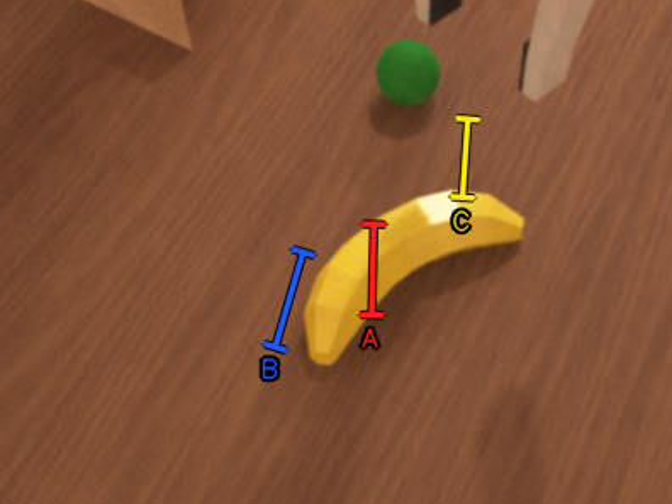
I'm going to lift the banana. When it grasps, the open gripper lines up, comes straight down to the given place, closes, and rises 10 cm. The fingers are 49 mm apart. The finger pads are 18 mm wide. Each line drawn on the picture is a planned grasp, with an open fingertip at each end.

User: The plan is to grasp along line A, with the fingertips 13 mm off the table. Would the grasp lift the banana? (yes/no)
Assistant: no
